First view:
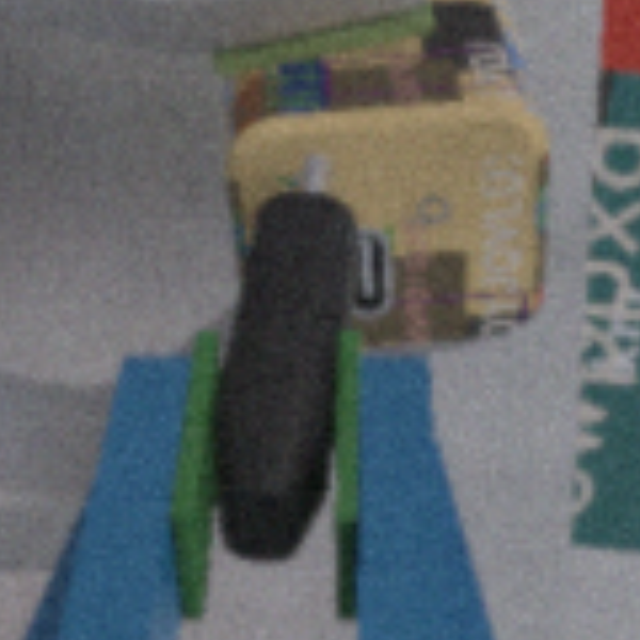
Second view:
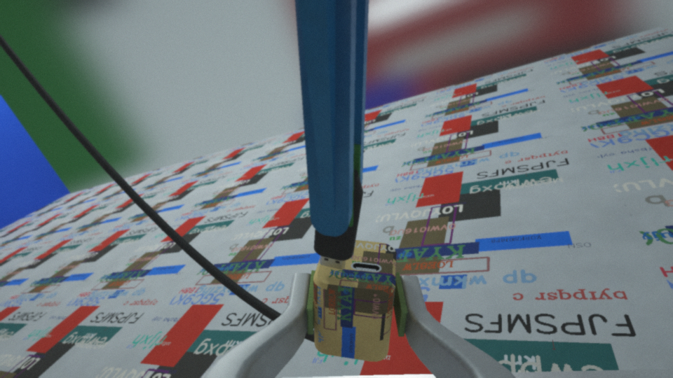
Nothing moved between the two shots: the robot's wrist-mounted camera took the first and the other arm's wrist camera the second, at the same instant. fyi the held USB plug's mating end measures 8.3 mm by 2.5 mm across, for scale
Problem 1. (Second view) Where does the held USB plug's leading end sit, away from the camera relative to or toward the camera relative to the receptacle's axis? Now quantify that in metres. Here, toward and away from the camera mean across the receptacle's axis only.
toward, 0.0026 m

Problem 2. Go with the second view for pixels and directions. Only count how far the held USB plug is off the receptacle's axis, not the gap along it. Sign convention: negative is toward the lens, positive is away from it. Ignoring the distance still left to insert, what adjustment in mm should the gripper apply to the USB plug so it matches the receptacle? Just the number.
2.6

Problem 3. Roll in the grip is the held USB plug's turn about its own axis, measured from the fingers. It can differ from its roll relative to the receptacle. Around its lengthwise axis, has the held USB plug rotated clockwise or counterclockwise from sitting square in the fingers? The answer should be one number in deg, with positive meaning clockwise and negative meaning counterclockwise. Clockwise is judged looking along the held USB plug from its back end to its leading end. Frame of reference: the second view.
1

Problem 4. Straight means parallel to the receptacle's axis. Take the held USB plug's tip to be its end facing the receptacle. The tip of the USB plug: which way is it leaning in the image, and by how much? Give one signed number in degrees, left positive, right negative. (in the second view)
5°

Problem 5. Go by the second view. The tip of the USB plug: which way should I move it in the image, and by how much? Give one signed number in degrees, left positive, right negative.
-5°

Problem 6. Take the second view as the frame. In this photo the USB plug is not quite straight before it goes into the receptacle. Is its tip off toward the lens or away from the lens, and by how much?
Away from the lens, 10°

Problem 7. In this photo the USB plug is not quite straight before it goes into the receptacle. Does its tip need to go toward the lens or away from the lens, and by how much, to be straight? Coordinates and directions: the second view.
Toward the lens, 10°
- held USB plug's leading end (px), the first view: [317, 190]
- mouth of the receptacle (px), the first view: [367, 273]
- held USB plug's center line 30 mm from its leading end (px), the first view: [270, 461]
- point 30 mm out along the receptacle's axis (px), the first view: [395, 511]
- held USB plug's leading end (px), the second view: [332, 265]
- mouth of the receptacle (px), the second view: [366, 267]
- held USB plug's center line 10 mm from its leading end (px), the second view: [334, 242]
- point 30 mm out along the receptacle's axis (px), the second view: [371, 184]
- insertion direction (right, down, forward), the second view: [-0.01, 0.89, 0.45]
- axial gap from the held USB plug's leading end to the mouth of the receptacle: 0.0022 m
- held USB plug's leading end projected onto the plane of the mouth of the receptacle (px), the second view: [332, 270]
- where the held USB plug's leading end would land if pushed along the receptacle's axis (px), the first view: [316, 176]
